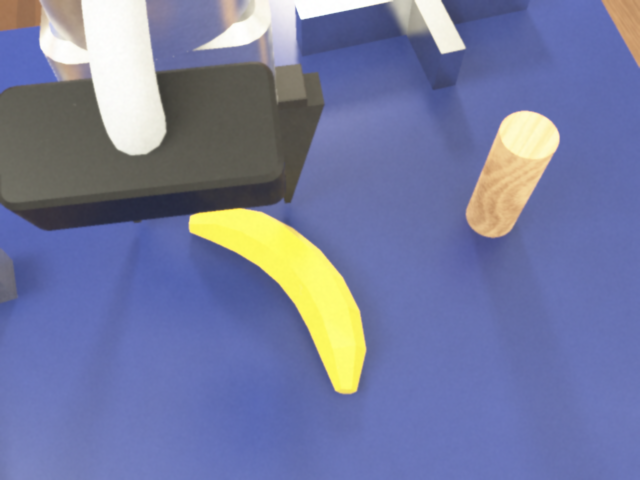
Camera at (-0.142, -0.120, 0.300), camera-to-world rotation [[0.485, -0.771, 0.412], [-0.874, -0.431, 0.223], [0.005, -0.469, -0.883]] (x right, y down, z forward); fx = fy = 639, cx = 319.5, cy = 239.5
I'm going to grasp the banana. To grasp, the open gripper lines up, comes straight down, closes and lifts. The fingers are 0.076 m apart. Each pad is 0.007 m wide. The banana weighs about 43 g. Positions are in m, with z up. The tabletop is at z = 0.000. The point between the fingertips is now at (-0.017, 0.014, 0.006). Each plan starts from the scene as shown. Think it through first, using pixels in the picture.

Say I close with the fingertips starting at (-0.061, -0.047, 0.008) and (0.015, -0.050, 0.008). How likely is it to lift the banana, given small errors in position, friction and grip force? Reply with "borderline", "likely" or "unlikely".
Open fingertips: (268, 328) and (346, 211)
Their height above the table: 0.008 m
Way in: clear.
The fingers overlap it by 0.015 m from their tips.
Width at the pads: 0.030 m
Once gripped, the pads press on it about 15° from head-on.
Weight: about 43 g
Center of mass: (291, 273), 0.008 m horizontally from the middle of where it's gripped
The pads can hold that.
Answer: likely

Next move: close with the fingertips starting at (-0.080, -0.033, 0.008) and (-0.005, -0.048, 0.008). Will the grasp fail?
Open fingertips: (220, 347) and (323, 239)
Their height above the table: 0.008 m
Way in: clear.
The fingers overlap it by 0.015 m from their tips.
Width at the pads: 0.026 m
Once gripped, the pads press on it about 5° from head-on.
Weight: about 43 g
Center of mass: (291, 273), 0.006 m horizontally from the middle of where it's gripped
The pads can hold that.
Answer: No

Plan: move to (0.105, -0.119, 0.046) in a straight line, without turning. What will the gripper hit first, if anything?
Path of the gripper's tip: (213, 208) to (551, 98)
Height above the table: 0.006 m to 0.046 m
Nothing is in the way.
Answer: Nothing

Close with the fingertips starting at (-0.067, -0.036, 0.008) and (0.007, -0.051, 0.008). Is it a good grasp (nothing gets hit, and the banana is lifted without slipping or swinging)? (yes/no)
Open fingertips: (240, 328) and (340, 223)
Their height above the table: 0.008 m
Way in: clear.
The fingers overlap it by 0.016 m from their tips.
Width at the pads: 0.027 m
Once gripped, the pads press on it about 5° from head-on.
Weight: about 43 g
Center of mass: (291, 273), 0.006 m horizontally from the middle of where it's gripped
The pads can hold that.
Answer: yes

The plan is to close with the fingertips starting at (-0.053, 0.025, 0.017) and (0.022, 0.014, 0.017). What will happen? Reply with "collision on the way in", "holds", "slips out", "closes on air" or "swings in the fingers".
Open fingertips: (149, 243) and (248, 145)
Their height above the table: 0.017 m
Way in: clear.
Between the pads: nothing. They close 0.008 m short of it.
Answer: closes on air

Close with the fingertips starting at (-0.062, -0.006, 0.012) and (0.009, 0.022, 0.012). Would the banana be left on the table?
Open fingertips: (193, 288) and (224, 161)
Their height above the table: 0.012 m
Way in: clear.
The fingers overlap it by 0.006 m from their tips.
They meet a corner or a slope.
That's too steep for friction to hold.
Answer: Yes

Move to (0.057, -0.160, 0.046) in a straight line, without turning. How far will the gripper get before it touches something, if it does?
Path of the gripper's tip: (213, 208) to (601, 202)
Height above the table: 0.006 m to 0.046 m
After 0.034 m, a finger hits the banana at (202, 221).
Answer: About 0.034 m
